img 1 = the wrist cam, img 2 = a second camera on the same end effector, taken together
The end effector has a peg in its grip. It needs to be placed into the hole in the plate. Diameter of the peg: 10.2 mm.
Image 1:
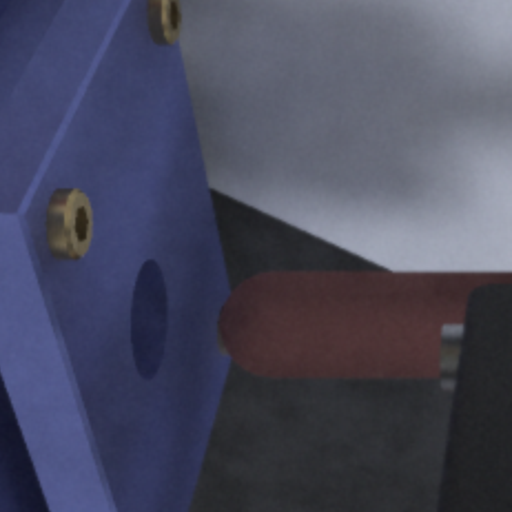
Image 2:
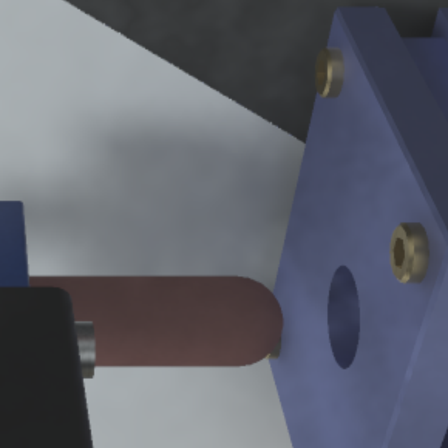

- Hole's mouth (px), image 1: (149, 319)
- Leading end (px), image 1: (222, 324)
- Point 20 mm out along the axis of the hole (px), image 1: (356, 320)
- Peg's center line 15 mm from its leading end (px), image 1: (378, 324)
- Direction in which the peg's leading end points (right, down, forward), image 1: [-1.00, 0.00, 0.00]
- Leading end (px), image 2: (281, 321)
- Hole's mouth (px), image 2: (343, 317)
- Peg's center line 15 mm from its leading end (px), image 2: (148, 321)
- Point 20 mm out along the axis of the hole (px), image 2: (166, 316)
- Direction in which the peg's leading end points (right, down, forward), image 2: [1.00, 0.00, 0.00]
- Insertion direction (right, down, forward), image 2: [1.00, 0.00, 0.00]
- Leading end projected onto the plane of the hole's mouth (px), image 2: (344, 321)
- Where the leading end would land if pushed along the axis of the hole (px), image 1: (148, 324)
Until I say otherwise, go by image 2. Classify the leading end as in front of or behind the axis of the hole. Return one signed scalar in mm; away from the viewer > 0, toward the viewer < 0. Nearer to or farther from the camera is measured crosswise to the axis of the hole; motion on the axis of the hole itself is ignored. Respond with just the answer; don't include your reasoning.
-0.5
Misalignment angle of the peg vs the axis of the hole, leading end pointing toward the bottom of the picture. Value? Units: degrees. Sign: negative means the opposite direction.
0
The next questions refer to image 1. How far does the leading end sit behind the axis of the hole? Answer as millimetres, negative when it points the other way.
-0.5
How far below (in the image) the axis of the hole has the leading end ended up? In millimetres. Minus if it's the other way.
+0.4
